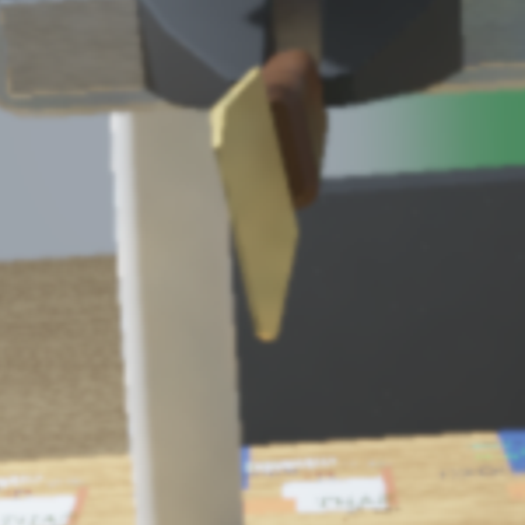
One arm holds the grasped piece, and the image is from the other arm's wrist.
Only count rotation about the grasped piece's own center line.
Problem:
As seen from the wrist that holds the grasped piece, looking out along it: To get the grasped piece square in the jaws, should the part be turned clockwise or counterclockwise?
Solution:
counterclockwise
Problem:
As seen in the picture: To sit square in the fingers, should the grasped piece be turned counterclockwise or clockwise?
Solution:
clockwise
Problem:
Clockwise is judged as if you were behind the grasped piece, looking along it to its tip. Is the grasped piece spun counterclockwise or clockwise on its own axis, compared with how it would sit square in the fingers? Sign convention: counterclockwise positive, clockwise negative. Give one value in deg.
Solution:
-9
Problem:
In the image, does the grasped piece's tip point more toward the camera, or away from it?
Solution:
toward
